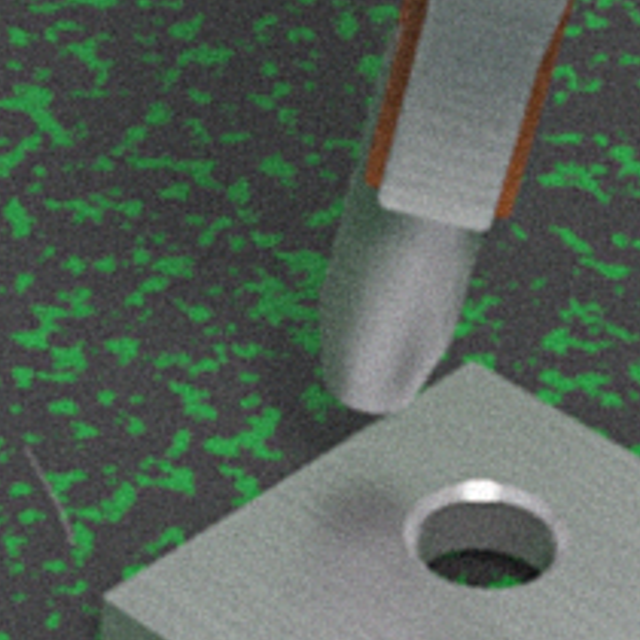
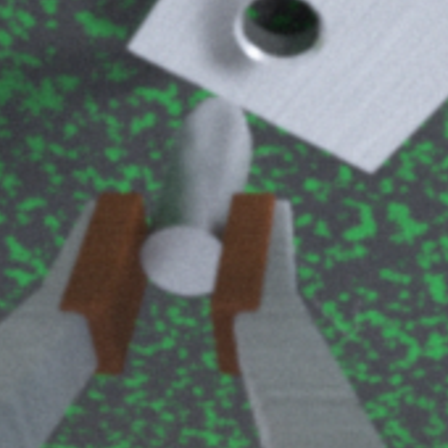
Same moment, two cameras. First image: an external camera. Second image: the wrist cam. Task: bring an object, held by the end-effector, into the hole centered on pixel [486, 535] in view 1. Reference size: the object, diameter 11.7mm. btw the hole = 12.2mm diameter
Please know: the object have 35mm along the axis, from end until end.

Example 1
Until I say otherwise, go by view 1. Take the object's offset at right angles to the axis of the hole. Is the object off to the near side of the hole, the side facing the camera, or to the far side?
far
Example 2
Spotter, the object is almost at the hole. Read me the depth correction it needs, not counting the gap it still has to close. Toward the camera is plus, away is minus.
+10.7 mm
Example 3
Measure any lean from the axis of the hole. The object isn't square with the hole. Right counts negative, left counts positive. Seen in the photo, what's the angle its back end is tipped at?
-10°
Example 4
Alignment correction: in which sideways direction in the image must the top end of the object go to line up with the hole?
Left
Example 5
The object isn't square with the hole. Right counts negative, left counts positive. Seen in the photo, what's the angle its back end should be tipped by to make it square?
10°
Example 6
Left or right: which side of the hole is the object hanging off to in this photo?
left
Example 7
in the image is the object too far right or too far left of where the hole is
too far left
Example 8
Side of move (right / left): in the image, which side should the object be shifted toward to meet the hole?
Right
